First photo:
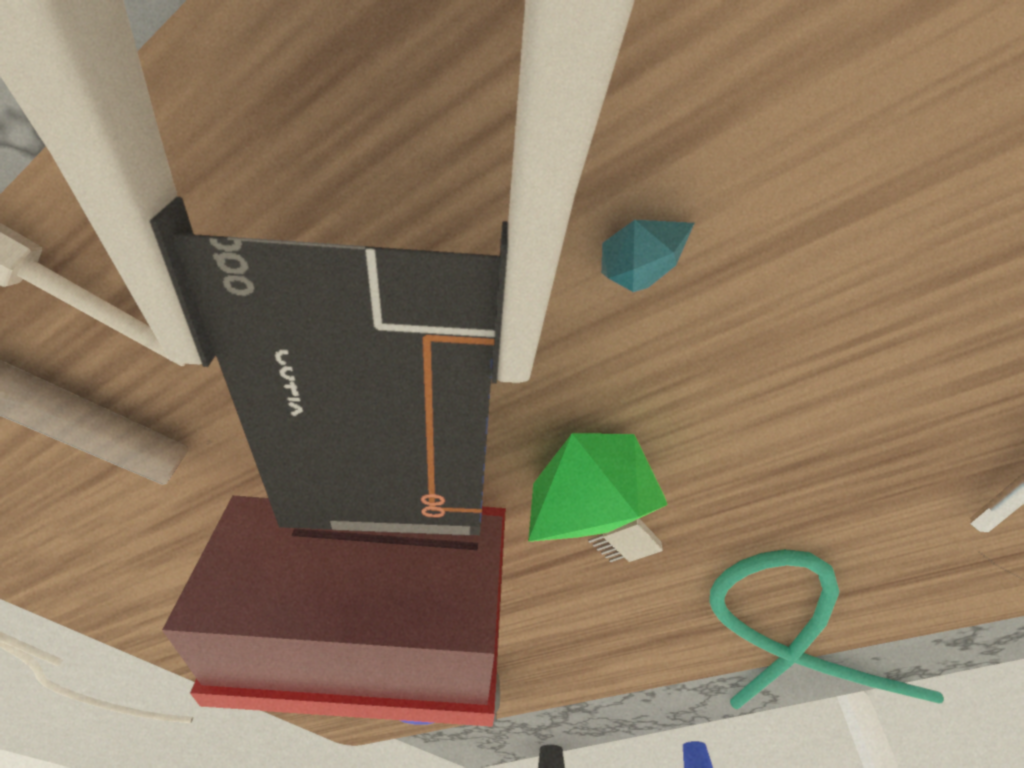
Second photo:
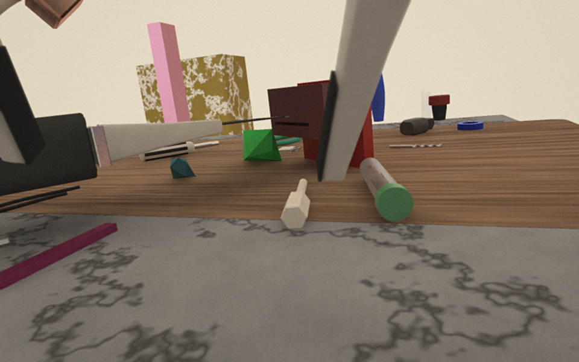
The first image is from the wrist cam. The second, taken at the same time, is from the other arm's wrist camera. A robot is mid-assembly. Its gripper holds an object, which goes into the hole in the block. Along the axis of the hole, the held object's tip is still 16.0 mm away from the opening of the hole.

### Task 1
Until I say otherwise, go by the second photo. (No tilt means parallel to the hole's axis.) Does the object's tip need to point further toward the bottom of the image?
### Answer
No
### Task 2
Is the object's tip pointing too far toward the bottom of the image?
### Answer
Yes
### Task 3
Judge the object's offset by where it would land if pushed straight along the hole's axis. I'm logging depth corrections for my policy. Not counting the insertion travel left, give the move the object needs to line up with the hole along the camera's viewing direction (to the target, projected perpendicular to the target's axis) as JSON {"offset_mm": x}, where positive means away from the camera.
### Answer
{"offset_mm": -0.6}
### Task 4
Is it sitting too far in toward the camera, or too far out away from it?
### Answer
Too far out away from it
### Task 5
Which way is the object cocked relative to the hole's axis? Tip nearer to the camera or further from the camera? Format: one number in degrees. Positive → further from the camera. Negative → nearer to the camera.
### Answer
0
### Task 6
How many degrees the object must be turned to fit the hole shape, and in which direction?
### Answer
3° clockwise
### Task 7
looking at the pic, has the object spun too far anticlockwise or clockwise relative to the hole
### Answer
anticlockwise
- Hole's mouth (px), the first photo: (385, 539)
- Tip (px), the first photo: (380, 530)
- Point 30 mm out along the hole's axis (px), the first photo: (378, 475)
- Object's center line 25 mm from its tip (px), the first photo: (372, 473)
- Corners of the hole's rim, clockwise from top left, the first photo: (294, 528), (478, 542), (477, 550), (291, 536)
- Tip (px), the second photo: (272, 117)
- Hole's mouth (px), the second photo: (290, 123)
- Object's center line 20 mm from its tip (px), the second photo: (252, 120)
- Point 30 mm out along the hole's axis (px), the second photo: (260, 128)
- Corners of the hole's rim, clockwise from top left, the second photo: (274, 121), (308, 123), (308, 126), (274, 124)
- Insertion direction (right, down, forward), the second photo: [0.84, -0.21, 0.49]
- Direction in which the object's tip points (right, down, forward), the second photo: [0.84, -0.19, 0.50]
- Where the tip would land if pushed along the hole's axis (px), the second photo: (288, 115)
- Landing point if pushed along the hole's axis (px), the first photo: (385, 562)
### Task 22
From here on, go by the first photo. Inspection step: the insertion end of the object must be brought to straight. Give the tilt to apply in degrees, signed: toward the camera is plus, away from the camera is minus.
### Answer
2°
